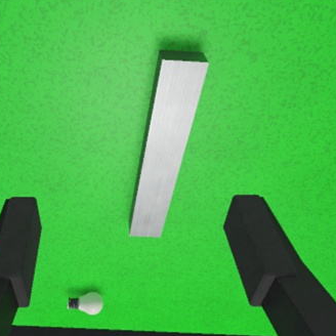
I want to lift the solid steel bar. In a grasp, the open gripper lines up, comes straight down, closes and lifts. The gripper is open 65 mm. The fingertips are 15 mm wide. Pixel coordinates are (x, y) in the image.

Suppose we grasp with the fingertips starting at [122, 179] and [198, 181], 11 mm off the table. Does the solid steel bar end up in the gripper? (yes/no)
yes
